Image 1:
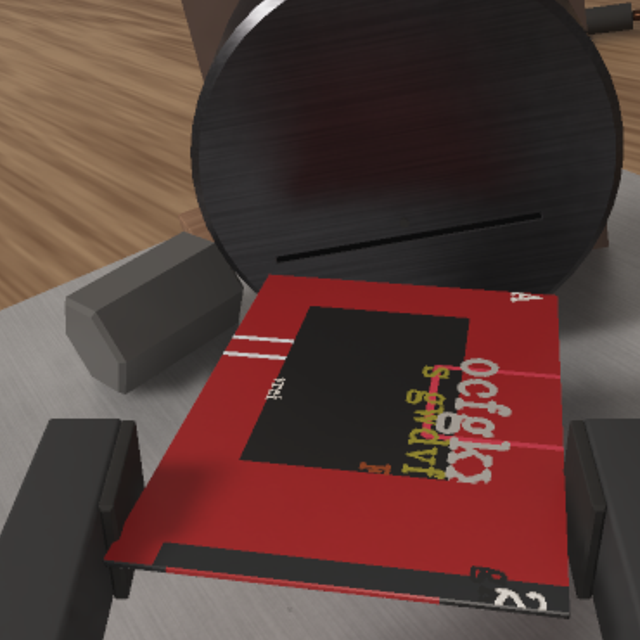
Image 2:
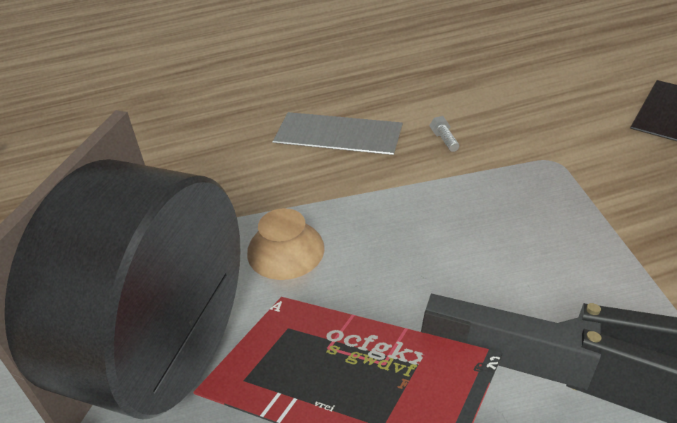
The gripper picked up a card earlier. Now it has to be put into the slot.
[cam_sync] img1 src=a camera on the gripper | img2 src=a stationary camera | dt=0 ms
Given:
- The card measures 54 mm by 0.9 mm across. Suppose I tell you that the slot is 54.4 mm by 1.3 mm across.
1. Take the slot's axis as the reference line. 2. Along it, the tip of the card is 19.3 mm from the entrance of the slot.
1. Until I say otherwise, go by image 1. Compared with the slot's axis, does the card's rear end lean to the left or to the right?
Left
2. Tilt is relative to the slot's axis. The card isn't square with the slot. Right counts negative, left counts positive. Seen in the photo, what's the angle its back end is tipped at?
8°
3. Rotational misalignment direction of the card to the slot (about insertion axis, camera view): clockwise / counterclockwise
clockwise
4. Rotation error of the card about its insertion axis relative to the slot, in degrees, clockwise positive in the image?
+11
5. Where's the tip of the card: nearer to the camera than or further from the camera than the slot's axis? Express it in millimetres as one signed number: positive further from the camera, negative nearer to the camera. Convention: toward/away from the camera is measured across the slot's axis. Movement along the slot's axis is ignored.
0.0
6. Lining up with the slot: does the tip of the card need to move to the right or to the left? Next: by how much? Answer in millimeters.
0.0 mm
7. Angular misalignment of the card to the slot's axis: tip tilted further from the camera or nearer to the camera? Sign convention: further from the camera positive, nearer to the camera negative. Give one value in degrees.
+7
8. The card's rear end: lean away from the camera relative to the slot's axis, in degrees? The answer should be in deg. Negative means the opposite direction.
-7
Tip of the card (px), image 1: [410, 286]
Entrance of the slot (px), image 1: [407, 238]
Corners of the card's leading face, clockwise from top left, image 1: [276, 274], [549, 294], [549, 298], [276, 278]
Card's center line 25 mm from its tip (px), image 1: [394, 347]
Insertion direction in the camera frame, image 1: [0.01, -0.47, 0.88]
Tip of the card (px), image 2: [240, 340]
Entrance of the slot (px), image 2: [192, 328]
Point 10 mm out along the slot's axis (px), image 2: [217, 334]
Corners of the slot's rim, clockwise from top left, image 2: [224, 275], [225, 277], [156, 390], [155, 388]
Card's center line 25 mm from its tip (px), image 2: [301, 359]
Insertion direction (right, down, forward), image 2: [-0.94, -0.18, 0.28]
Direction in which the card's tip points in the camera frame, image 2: [-0.88, -0.16, 0.44]
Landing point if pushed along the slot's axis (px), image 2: [192, 328]
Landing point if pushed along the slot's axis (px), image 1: [407, 238]
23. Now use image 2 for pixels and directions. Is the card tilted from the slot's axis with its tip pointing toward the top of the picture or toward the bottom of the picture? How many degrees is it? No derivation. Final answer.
2° up
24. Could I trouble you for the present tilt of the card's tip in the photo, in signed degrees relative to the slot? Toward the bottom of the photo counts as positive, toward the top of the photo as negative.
-2°
